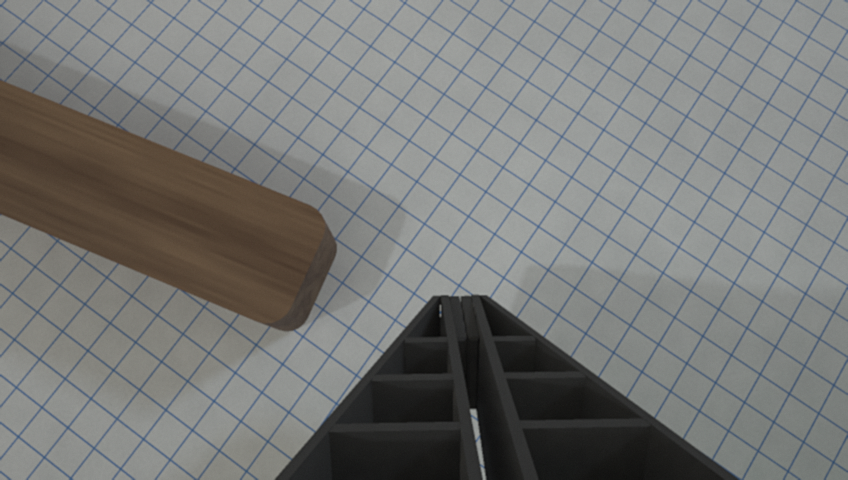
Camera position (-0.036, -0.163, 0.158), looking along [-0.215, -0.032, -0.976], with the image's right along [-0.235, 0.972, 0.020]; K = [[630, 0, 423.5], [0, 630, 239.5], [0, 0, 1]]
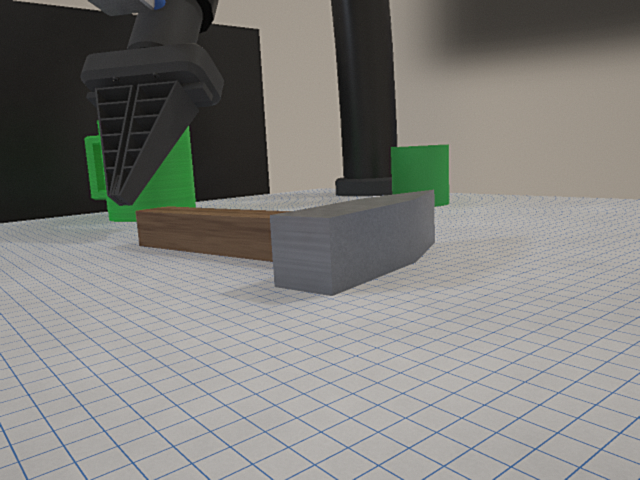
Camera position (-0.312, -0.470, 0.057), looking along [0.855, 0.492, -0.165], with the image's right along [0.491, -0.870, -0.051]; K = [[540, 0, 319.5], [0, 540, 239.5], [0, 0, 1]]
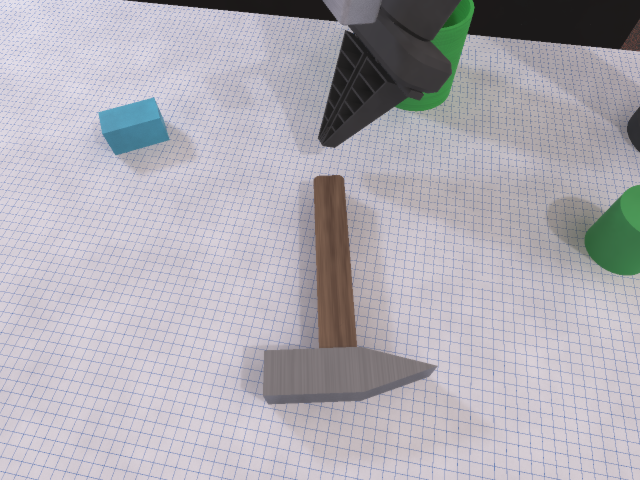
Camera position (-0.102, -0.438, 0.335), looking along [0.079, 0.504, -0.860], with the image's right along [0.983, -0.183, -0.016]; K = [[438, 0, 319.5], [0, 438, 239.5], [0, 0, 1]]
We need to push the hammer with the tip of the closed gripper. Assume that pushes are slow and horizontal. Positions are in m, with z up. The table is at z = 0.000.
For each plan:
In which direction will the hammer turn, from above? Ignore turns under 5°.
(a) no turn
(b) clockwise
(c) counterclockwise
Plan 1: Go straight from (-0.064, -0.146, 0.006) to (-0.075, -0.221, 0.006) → a
